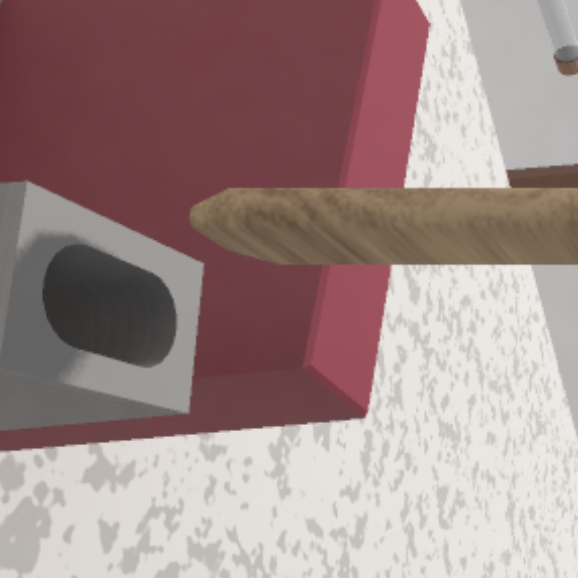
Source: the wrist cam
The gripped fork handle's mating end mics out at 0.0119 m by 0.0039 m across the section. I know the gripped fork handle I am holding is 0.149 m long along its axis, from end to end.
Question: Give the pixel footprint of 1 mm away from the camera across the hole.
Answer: 7.7

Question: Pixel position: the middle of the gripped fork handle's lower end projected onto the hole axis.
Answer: (213, 299)

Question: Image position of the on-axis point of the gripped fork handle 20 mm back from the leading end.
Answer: (432, 227)

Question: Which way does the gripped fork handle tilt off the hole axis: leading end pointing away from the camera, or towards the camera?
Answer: Away

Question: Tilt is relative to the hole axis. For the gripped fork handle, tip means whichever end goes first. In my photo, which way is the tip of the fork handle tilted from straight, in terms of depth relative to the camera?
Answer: Away from the camera

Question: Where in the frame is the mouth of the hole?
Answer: (115, 308)

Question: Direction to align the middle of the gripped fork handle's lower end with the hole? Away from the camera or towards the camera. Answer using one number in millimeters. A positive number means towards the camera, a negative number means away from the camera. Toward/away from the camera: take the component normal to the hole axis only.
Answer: 1.4

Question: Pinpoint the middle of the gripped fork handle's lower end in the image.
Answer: (214, 227)

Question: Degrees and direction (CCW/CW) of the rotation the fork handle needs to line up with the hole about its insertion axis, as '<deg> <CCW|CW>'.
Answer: 4 CCW

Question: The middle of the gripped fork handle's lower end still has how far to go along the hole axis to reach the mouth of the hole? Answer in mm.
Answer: 8.7 mm

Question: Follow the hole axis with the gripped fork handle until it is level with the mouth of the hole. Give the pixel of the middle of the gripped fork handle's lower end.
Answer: (117, 236)

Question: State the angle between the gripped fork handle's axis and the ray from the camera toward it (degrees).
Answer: 57°

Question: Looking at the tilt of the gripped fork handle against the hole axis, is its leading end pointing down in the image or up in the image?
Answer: Up

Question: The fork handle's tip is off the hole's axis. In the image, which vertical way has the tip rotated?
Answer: Up
